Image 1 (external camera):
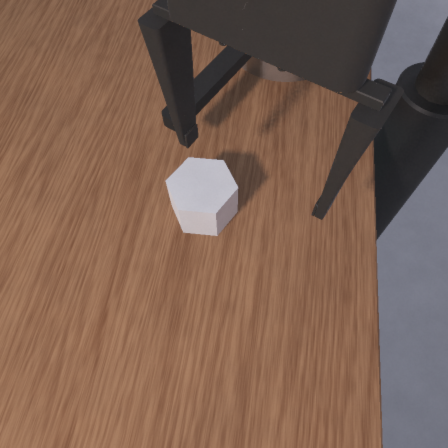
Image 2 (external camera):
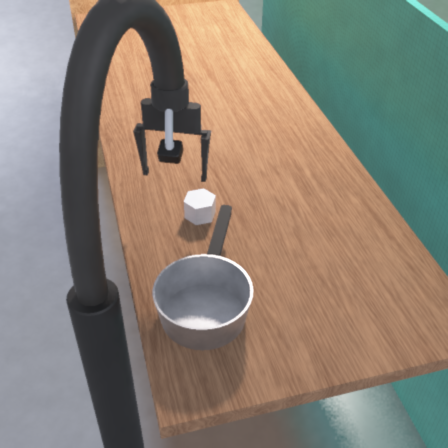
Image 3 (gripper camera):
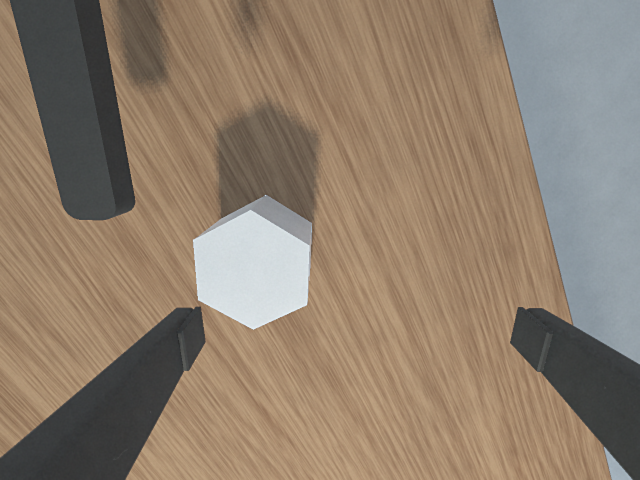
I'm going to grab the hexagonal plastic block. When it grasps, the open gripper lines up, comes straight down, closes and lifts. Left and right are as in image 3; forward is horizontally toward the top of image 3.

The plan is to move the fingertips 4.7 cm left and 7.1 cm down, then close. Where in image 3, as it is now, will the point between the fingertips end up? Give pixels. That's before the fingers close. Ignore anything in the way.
[262, 253]

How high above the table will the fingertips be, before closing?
2.2 cm

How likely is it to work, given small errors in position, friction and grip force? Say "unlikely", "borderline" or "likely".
likely

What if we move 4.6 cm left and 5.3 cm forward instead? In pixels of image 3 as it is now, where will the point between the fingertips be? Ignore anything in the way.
[208, 170]

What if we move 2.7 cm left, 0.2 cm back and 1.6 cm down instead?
[286, 304]

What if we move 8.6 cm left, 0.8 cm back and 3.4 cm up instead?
[30, 425]

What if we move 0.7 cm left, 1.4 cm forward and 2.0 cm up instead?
[341, 322]

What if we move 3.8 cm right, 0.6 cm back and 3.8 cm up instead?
[534, 437]

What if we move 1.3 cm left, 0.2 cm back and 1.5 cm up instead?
[321, 359]

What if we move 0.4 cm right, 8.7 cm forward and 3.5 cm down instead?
[366, 68]

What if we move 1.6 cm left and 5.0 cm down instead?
[314, 267]
